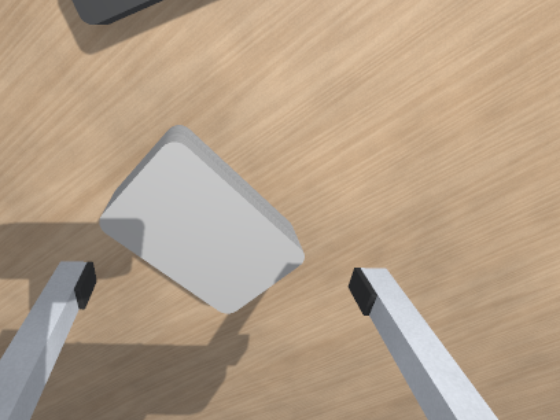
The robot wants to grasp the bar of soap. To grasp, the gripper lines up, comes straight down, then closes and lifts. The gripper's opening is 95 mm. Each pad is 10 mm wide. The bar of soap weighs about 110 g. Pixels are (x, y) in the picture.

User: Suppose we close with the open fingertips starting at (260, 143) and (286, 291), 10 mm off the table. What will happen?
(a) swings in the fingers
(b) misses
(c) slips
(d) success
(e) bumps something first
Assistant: c
